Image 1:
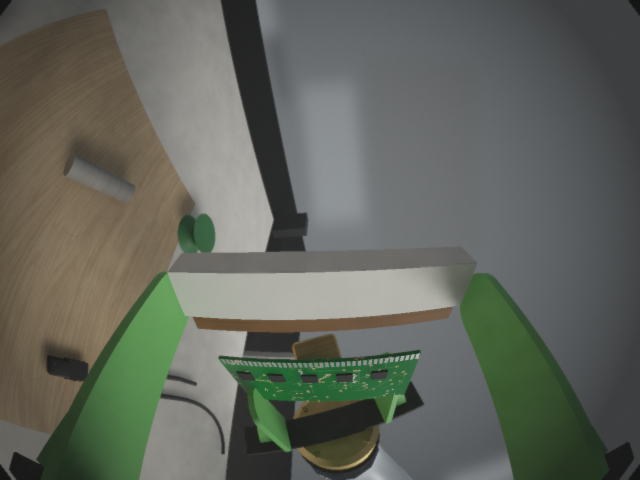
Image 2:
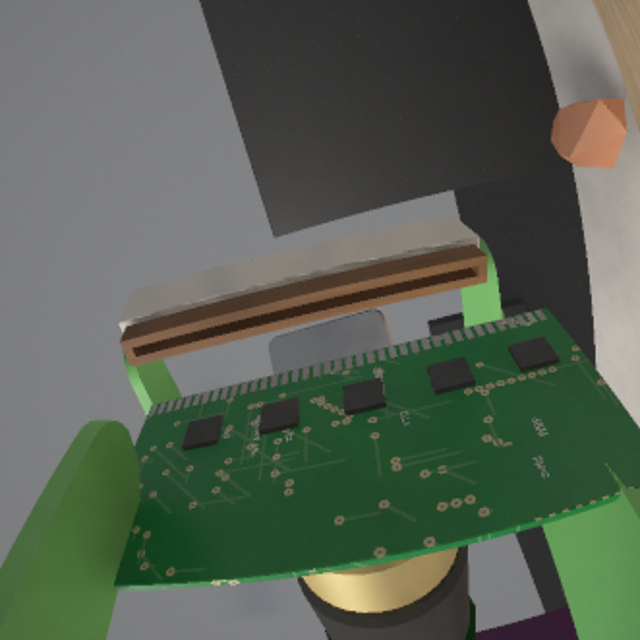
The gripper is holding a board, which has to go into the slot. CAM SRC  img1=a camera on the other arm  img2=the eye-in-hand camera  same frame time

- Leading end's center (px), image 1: (314, 360)
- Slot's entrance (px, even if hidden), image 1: (326, 323)
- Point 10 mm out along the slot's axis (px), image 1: (325, 342)
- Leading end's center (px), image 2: (341, 361)
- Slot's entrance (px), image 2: (305, 309)
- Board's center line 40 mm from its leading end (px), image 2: (353, 548)
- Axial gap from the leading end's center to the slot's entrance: 19.3 mm
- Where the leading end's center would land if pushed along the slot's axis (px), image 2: (325, 310)
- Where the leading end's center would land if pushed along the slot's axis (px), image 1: (313, 327)
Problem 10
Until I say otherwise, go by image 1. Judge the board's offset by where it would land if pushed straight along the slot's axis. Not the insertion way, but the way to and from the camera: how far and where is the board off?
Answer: 1.8 mm too close to the camera
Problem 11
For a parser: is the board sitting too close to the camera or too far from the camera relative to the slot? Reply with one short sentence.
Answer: It is too close to the camera.
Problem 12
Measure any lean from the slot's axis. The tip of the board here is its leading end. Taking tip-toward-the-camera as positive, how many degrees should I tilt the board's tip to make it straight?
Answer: -3 degrees
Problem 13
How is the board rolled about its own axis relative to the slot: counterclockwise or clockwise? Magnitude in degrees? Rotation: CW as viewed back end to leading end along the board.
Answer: Counterclockwise, 5°
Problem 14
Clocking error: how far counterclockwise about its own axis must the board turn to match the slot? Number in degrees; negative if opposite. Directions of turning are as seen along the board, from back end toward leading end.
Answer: -5
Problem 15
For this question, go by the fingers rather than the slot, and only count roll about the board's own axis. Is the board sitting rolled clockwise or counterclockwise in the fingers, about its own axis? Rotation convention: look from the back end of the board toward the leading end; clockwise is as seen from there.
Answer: Counterclockwise
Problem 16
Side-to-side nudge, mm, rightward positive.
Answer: 4.1 mm
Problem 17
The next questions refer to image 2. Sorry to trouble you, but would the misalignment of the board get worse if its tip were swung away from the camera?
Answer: Yes
